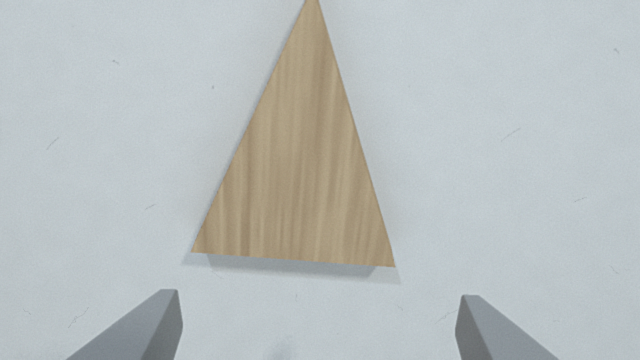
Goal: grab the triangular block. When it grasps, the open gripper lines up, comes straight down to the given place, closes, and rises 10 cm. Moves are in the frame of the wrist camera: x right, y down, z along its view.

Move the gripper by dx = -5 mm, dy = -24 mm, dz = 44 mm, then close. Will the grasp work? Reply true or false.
false

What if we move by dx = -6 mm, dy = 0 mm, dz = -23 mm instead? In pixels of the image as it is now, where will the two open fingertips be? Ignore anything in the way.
(104, 342) and (459, 349)
